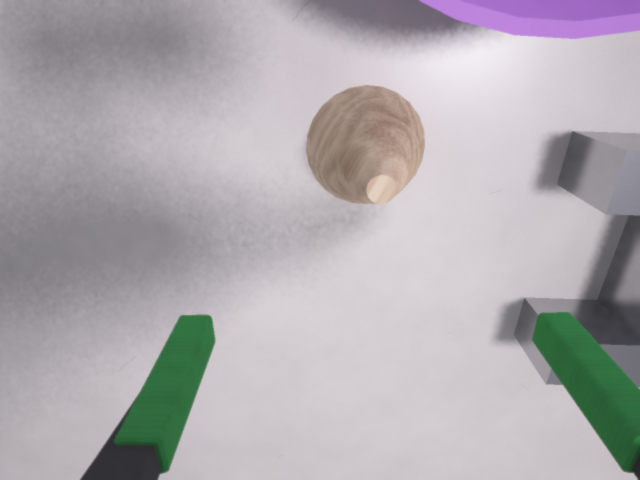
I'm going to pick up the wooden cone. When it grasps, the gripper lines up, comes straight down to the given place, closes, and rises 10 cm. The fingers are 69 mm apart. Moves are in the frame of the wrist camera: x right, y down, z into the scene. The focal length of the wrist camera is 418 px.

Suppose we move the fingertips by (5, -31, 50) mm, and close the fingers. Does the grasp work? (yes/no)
no
